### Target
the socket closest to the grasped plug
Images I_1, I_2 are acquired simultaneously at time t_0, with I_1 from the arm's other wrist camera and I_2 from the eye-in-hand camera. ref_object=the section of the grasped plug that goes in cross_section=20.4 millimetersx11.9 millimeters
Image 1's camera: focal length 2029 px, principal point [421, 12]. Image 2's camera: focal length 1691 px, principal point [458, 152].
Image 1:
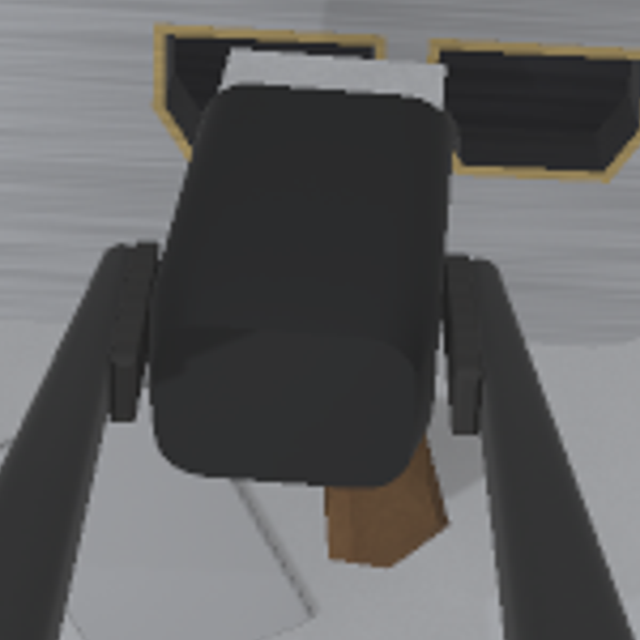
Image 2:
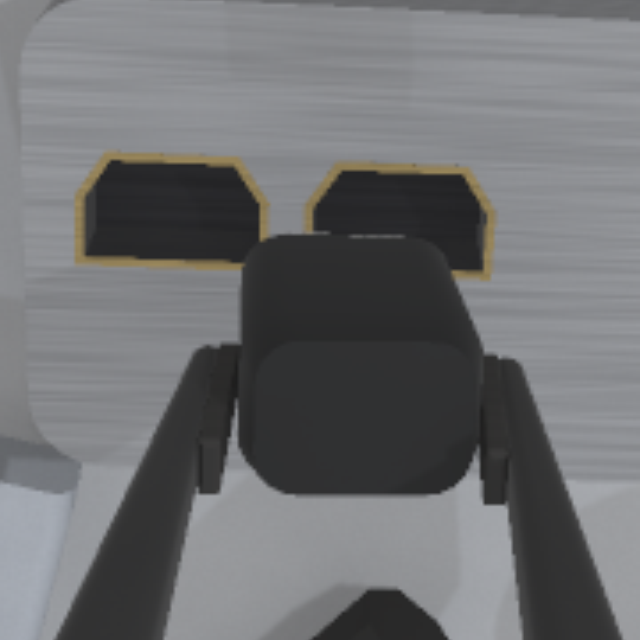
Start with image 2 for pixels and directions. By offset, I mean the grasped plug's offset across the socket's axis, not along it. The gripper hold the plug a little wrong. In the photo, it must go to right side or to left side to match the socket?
Right side

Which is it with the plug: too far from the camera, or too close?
Too far from the camera, 3.3 mm.

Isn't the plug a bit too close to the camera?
No

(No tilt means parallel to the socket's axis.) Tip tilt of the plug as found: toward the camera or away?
As found, the tip is tilted 9° away from the camera.

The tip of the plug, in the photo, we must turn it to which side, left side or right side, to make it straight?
right

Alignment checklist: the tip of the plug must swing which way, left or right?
right

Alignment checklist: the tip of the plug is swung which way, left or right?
left
